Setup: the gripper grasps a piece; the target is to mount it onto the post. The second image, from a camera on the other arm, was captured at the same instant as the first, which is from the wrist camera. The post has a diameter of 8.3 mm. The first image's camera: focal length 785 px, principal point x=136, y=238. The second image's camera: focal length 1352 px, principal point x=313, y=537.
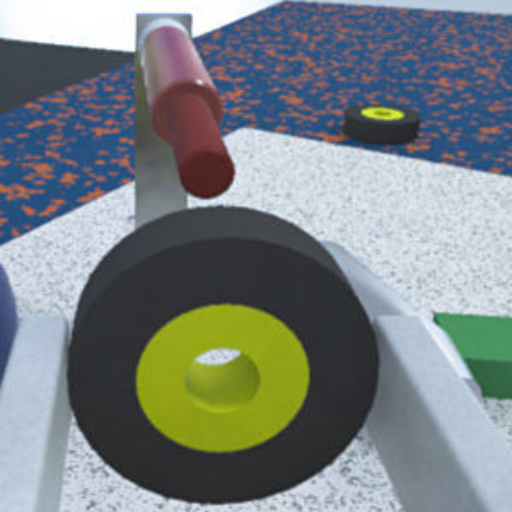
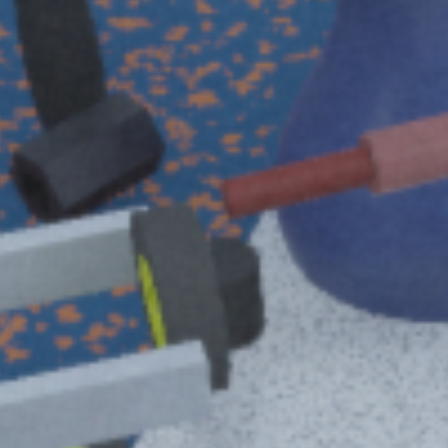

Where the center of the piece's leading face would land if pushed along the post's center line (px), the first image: x=208, y=312
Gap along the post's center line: 7 mm
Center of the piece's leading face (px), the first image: x=214, y=335

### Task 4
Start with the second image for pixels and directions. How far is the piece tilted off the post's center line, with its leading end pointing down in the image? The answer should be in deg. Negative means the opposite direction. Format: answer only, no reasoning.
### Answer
3
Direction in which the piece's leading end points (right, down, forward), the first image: [0.00, -0.39, 0.92]
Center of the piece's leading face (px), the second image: x=207, y=296
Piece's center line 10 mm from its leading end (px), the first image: x=220, y=371
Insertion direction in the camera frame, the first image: [-0.03, -0.41, 0.91]

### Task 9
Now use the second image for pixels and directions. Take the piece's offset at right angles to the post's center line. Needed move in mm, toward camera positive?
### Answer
14 mm

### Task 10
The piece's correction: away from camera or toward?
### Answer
Toward the camera.
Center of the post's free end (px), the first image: x=207, y=174
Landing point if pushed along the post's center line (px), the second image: x=236, y=289
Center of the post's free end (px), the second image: x=225, y=200
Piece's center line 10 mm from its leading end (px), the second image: x=164, y=305
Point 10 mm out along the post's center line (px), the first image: x=216, y=199
